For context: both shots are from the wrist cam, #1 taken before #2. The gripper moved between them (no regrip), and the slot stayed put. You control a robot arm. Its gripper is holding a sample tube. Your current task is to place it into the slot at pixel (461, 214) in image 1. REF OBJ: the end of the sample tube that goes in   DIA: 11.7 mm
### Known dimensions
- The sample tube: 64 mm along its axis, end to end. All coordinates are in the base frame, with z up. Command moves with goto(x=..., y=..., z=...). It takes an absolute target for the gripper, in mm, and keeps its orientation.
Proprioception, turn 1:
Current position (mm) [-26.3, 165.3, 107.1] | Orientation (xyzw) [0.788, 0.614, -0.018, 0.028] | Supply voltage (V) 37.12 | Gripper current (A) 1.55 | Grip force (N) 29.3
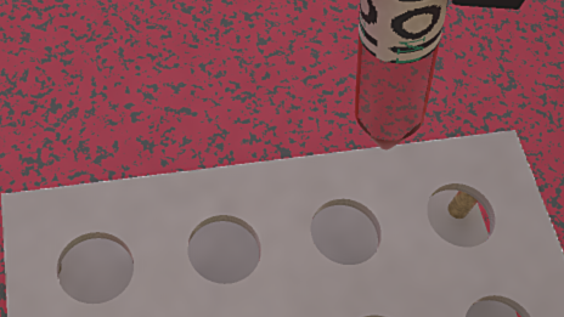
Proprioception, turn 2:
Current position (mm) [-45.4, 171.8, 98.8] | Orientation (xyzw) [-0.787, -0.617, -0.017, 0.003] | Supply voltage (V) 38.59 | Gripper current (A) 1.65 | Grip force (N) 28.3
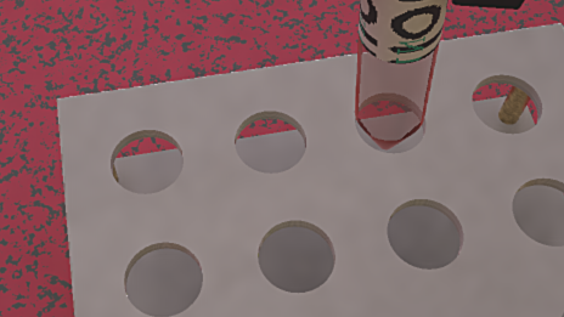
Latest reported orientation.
[-0.787, -0.617, -0.017, 0.003]
